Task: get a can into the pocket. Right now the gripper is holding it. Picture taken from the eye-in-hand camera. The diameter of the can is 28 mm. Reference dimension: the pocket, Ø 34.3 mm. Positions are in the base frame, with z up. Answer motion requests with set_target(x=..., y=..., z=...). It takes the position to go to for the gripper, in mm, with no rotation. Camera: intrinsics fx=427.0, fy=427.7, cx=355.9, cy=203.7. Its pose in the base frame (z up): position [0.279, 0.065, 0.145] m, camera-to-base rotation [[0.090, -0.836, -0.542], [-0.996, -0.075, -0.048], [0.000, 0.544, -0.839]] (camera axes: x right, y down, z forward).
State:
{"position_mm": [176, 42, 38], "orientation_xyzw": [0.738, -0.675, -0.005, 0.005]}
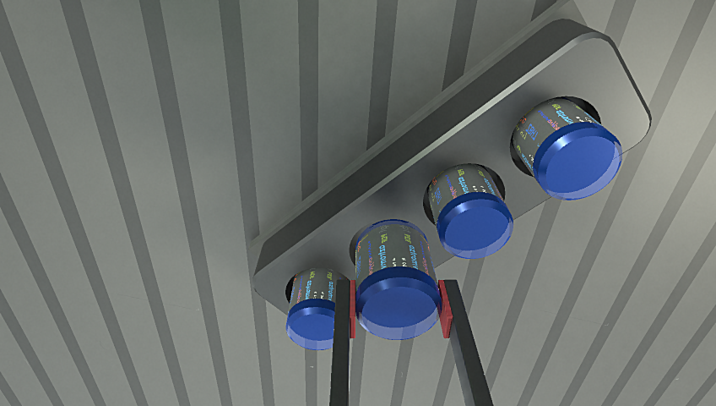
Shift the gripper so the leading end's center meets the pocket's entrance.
set_target(x=157, y=40, z=17)
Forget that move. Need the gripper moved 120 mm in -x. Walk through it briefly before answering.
Now at [176, 42, 38]
Move by [-120, 0, 0]
x: 176 - 120 = 56
y: 42 + 0 = 42
z: 38 + 0 = 38
So: set_target(x=56, y=42, z=38)
